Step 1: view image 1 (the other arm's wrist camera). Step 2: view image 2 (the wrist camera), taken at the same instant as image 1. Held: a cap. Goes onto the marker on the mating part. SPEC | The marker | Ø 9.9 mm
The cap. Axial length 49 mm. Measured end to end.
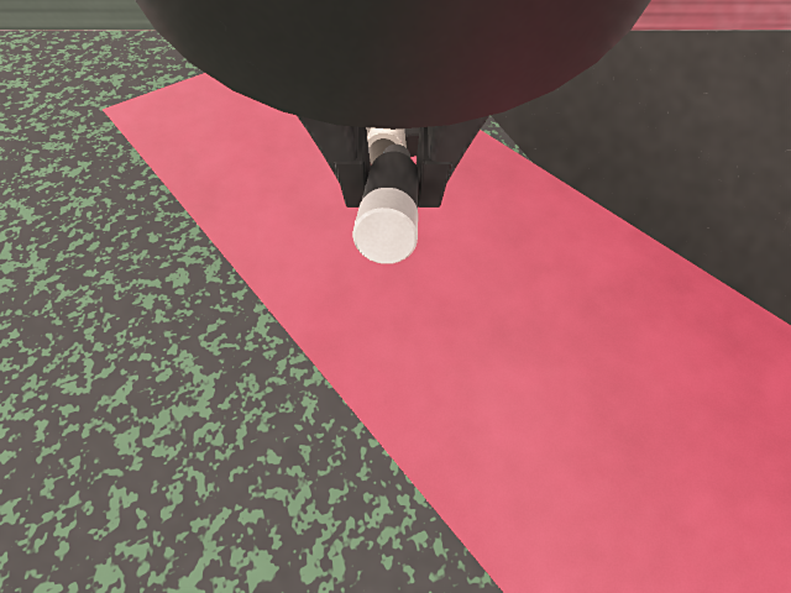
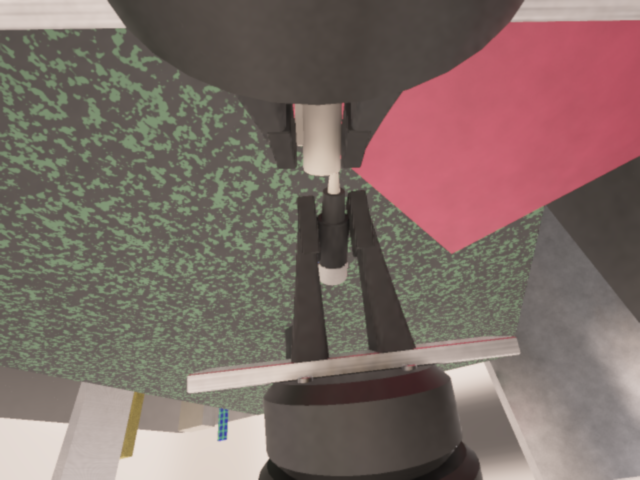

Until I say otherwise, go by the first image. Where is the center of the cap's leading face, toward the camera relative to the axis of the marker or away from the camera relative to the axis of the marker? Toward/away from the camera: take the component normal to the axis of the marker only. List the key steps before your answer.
The first image: leading end at (384, 155), marker at (397, 149)
The second image: leading end at (322, 169), marker at (334, 172)
Let g be the gap along the axis, d the offset away from the first image's camera, and s the offset to the right in the first image
s ≈ -4.0 mm
In the first image it looks -2.4 mm out along the axis: 0.35 g - 0.94 d - 0.04 s = -2.4
In the second image it looks 1.0 mm out along the axis: 0.92 g + 0.38 d + 0.12 s = 1.0
Solving: g = 0.4 mm, d = 2.9 mm
=> Away
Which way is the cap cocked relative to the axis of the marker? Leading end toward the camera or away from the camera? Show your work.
Leading end at (384, 155)
20 mm back along its center line: (388, 136)
If it were straight, that would be at (388, 134)
The difference has a component of 2.4 px away from the camera
At about 2.82 px/mm, that's 2.4 / 2.82 = 0.9 mm
Its rear end leans asin(0.9 / 20) = 3° that way, so its leading end points toward the camera
=> Toward
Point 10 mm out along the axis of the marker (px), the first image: (399, 138)
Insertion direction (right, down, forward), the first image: [-0.06, 0.68, -0.73]
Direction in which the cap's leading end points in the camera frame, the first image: [-0.06, 0.65, -0.76]
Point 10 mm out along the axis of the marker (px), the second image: (334, 146)
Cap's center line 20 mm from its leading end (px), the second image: (321, 114)
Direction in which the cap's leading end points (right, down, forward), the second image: [0.01, 0.82, 0.57]
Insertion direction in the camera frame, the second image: [0.01, 0.79, 0.61]
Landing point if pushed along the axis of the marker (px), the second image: (322, 170)
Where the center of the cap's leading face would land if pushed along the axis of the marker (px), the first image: (384, 155)
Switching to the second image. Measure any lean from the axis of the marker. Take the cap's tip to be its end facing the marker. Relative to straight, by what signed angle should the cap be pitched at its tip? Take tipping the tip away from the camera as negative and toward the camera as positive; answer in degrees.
-2°
